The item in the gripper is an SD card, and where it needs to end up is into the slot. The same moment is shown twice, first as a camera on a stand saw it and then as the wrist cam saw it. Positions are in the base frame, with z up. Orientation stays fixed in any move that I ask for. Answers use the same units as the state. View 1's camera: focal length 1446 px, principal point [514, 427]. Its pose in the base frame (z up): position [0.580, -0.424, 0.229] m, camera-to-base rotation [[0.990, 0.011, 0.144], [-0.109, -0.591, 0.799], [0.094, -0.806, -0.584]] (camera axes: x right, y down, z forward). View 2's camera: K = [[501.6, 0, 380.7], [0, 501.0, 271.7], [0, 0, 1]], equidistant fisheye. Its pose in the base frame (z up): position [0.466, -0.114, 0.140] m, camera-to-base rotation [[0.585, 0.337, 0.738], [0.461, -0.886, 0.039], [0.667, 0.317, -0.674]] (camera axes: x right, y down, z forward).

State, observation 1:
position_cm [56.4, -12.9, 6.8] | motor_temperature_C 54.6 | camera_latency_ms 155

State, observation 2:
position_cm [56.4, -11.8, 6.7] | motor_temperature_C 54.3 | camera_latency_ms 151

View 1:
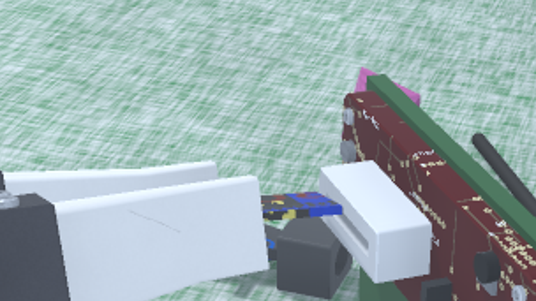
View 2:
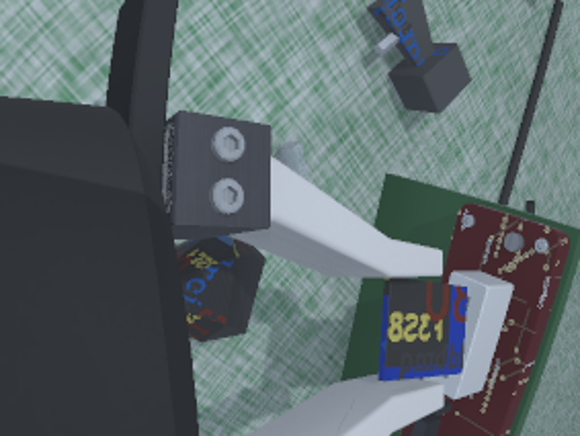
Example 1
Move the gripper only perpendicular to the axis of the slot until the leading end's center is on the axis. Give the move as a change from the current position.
[0.2, -0.4, -0.4]
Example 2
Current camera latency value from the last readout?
151 ms
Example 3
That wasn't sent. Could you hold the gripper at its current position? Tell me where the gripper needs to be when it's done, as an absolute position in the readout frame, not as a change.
[56.4, -11.8, 6.7]
